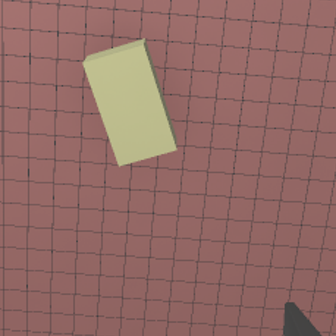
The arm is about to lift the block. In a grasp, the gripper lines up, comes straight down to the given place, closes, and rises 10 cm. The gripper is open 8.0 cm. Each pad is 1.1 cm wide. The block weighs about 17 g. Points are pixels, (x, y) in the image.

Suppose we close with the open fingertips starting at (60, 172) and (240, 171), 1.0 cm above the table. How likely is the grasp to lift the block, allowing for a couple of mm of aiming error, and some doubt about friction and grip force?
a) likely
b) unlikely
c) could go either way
b
